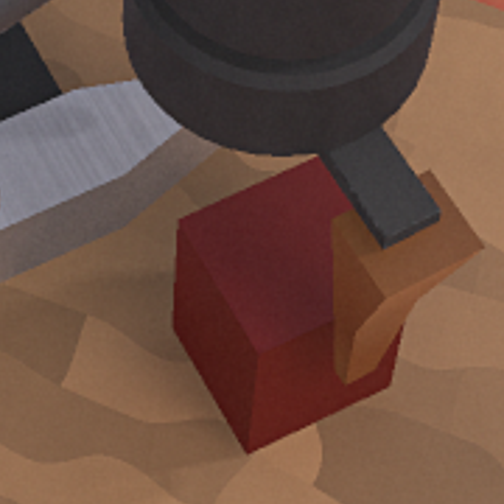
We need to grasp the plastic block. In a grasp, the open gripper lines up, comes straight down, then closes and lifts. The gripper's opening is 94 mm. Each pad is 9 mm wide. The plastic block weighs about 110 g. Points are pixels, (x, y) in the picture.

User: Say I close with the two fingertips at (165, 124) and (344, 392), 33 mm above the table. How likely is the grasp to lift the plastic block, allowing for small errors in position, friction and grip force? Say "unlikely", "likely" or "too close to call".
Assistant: likely
